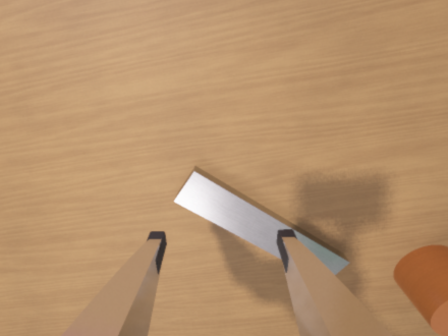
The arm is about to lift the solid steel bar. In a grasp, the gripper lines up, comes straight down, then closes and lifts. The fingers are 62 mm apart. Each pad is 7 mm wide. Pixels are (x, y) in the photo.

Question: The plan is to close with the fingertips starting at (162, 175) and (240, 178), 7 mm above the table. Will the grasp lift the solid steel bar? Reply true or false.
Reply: false
